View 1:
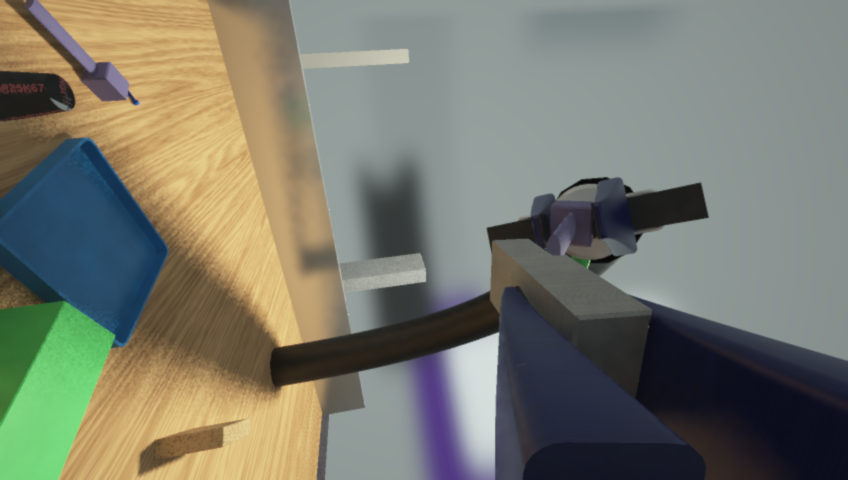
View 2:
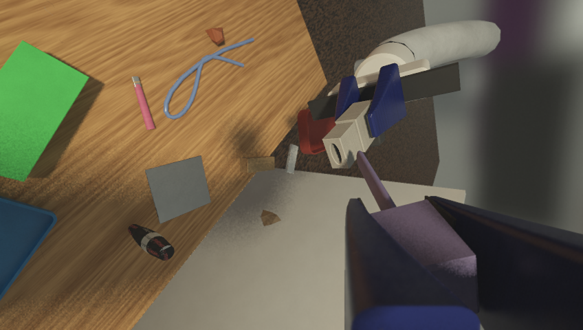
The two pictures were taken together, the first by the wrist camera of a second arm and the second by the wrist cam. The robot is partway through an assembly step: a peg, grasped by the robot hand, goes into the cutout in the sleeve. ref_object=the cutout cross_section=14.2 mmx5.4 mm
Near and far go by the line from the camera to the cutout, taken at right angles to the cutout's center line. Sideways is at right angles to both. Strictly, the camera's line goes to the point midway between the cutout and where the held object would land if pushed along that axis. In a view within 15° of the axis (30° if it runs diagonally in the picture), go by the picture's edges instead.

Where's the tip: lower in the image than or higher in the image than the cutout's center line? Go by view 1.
higher
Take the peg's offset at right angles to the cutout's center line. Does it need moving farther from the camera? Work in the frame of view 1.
No.
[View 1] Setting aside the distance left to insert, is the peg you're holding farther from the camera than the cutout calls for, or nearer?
Farther
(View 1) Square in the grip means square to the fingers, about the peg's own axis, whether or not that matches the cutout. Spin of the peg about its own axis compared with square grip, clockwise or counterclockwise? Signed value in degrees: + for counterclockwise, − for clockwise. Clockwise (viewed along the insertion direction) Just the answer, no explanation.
+16
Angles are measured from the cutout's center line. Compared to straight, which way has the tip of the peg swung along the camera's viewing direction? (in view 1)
Toward the camera
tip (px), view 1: (552,254)
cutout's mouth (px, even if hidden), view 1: (508,269)
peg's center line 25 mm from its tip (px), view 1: (561,239)
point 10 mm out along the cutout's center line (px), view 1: (498,259)
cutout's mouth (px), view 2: (335,154)
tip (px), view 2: (361,161)
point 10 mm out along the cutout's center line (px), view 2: (328,163)
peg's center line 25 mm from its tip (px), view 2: (373,183)
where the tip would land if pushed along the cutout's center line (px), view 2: (364,158)
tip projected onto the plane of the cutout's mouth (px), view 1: (558,257)
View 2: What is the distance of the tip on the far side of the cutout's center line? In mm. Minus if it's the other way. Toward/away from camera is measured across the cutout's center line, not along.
-10
